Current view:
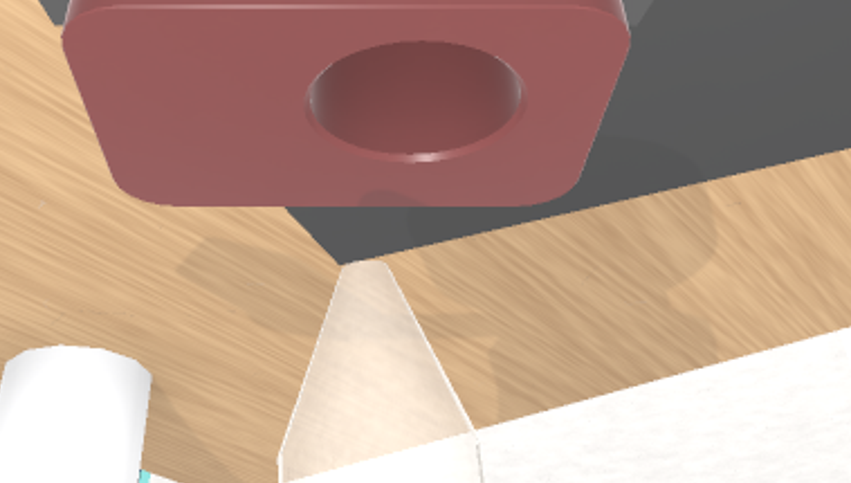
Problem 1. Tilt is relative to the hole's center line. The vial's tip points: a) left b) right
a
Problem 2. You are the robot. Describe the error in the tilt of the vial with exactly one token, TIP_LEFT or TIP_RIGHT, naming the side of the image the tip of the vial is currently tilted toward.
TIP_LEFT
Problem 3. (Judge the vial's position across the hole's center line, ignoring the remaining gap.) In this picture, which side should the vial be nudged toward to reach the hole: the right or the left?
It should be nudged toward the right.
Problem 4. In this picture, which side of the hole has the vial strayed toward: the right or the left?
It has strayed toward the left.
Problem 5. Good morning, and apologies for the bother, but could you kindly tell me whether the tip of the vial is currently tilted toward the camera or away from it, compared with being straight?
Toward
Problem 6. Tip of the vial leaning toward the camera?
Yes
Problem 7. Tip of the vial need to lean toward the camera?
No
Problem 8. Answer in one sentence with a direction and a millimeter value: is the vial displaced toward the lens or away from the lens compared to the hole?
It is displaced 10.7 mm away from the lens.
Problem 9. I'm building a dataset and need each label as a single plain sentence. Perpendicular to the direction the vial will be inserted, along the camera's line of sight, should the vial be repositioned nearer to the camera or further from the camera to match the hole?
It should be repositioned nearer to the camera.
